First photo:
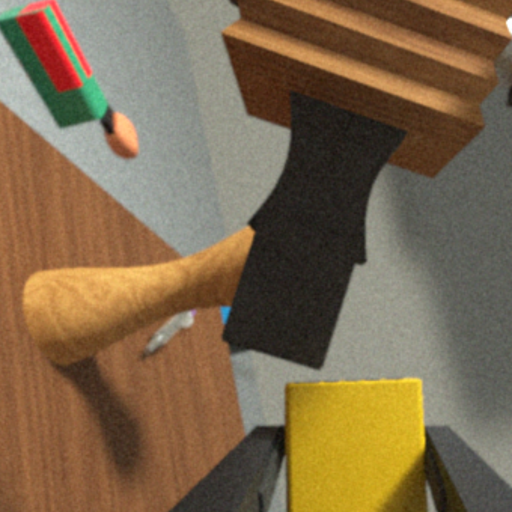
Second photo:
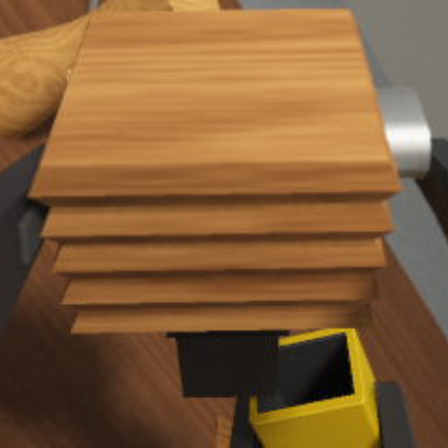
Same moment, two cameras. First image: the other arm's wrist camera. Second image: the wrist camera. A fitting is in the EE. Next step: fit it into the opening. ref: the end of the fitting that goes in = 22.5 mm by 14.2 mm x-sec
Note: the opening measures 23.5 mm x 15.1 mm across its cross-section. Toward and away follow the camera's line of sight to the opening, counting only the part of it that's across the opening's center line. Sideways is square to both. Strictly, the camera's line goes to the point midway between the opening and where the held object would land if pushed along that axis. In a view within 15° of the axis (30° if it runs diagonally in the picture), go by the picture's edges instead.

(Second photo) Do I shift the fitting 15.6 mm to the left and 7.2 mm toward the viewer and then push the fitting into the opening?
No. That move goes the wrong way. Swing the fitting's tail end 13° to the left and 16° away from the viewer, pivoting on its leading end. Shift the fitting 15.6 mm to the right and 7.2 mm toward the viewer. Then slide it straight in.
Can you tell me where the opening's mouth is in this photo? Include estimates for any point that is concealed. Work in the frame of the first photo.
[349, 381]
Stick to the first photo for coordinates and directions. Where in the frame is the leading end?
[273, 353]
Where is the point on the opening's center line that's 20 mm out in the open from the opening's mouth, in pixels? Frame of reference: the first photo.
[346, 294]
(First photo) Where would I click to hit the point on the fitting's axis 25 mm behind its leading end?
[306, 248]
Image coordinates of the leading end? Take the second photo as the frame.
[230, 368]
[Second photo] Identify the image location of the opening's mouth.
[303, 371]
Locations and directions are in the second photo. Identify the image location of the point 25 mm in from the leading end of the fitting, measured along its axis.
[228, 314]
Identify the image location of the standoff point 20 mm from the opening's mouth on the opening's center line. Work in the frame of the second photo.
[279, 320]
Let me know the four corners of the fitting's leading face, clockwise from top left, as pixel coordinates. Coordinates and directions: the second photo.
[189, 341], [271, 340], [273, 396], [186, 398]
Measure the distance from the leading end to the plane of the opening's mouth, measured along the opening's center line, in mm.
6.9
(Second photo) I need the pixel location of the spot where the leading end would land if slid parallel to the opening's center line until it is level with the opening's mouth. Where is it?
[239, 384]
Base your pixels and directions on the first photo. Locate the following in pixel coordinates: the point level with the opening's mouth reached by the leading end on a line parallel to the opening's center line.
[273, 383]
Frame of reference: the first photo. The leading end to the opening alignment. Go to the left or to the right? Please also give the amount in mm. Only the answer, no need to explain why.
17.1 mm right
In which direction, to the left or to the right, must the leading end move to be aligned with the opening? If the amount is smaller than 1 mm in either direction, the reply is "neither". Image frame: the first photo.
Right
